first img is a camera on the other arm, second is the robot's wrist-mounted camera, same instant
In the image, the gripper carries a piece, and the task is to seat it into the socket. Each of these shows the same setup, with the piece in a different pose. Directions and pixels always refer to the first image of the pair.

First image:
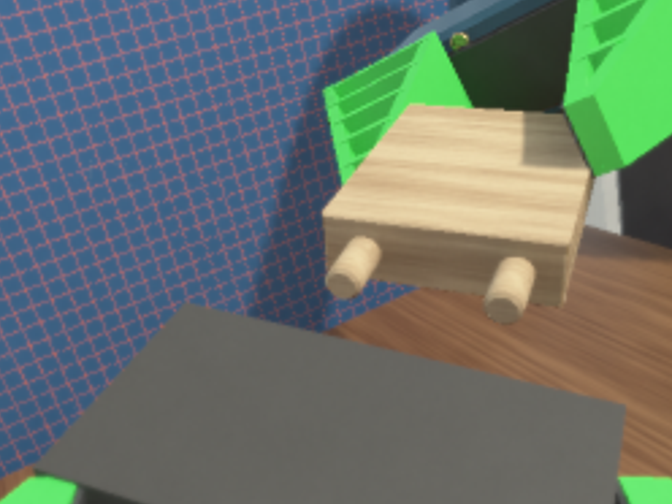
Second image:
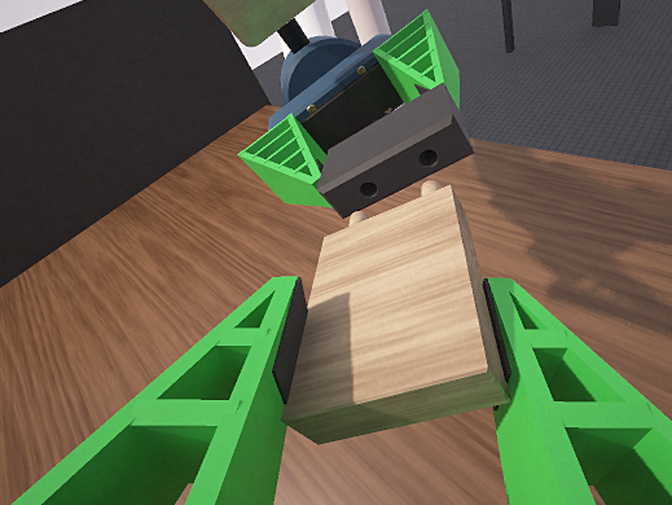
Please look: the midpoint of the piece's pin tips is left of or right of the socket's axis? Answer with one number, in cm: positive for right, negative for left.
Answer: -0.08
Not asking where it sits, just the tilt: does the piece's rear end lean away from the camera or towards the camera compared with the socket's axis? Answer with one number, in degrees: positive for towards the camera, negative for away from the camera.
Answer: 0
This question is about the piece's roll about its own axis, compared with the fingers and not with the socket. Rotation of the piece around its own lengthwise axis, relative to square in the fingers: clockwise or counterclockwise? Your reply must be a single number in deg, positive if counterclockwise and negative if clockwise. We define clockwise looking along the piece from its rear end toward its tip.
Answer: 28
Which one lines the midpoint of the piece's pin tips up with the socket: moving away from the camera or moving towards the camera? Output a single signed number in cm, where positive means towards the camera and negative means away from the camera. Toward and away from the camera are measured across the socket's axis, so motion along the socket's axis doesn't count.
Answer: -0.21
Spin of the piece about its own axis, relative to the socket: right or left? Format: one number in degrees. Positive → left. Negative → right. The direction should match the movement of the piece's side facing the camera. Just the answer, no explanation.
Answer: 4
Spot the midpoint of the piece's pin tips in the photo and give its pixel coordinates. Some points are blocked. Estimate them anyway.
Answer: [419, 298]
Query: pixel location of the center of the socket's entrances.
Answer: [377, 392]
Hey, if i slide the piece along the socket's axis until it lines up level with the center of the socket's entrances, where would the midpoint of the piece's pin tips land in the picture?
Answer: [377, 379]

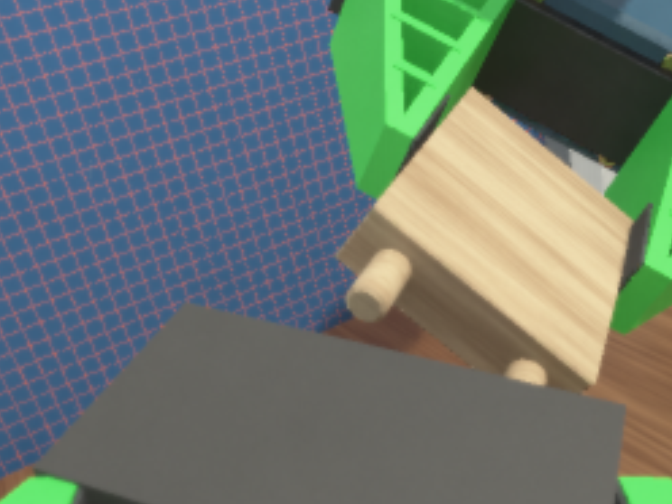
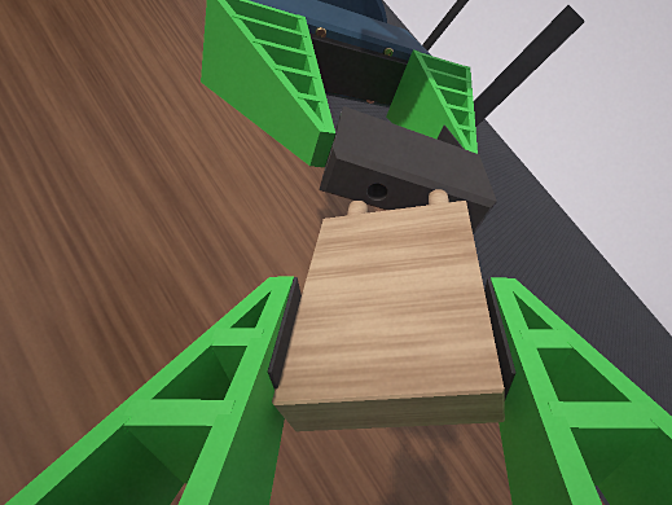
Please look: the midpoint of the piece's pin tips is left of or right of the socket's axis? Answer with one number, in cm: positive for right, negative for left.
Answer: 0.53
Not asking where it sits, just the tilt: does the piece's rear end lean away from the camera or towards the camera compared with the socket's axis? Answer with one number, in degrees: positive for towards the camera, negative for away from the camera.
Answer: 0
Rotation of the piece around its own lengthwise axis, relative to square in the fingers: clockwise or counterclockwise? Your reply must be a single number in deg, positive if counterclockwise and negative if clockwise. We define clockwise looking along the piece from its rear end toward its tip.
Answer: 11
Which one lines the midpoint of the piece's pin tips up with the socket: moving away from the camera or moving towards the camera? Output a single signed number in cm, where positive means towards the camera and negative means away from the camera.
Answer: -0.40
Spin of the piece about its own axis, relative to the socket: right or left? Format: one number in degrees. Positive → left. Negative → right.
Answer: -32
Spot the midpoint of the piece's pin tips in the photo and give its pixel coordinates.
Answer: [437, 365]
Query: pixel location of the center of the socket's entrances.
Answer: [377, 392]
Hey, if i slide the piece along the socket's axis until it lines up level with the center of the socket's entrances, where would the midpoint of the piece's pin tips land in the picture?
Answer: [426, 389]

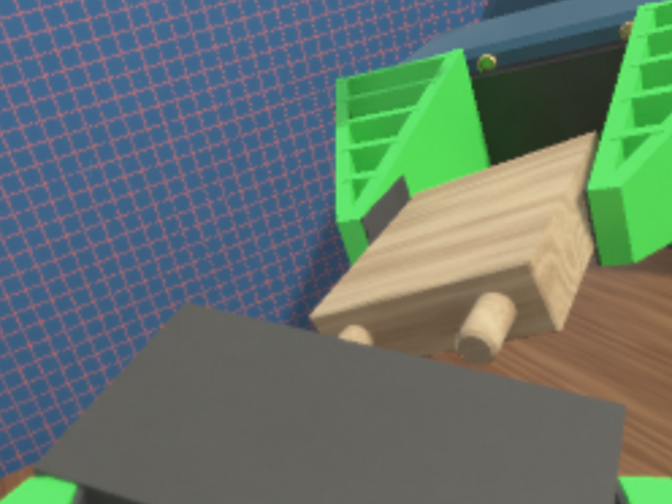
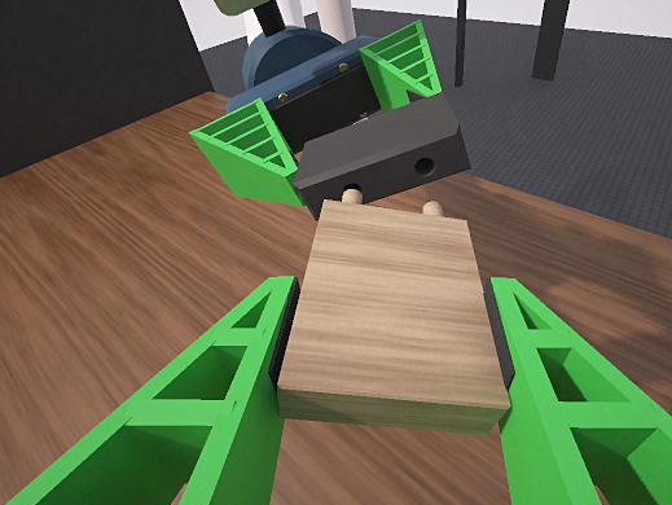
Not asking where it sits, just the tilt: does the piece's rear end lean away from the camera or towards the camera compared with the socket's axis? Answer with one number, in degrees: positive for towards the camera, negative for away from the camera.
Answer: 0
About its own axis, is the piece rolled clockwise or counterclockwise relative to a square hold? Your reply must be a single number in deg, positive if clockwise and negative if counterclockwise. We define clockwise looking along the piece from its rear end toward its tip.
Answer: 10
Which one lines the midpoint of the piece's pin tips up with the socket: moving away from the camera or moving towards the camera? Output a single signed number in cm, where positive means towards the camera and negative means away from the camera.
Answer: 0.24
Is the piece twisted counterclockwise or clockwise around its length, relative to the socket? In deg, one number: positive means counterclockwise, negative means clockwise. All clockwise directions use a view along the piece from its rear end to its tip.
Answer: -31
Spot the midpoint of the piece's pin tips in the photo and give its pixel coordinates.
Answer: [397, 365]
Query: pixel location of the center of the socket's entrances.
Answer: [377, 392]
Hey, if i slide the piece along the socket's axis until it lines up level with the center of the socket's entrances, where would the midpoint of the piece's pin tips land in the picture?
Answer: [377, 406]
